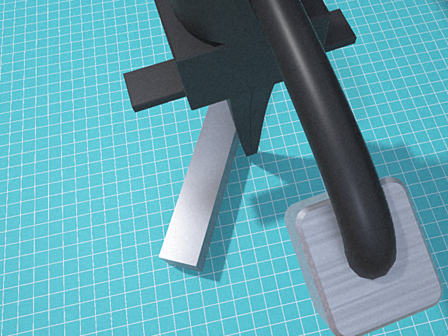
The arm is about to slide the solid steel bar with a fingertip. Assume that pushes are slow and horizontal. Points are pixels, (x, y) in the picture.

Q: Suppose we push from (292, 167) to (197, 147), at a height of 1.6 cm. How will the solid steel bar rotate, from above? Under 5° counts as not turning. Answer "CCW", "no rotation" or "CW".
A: CCW
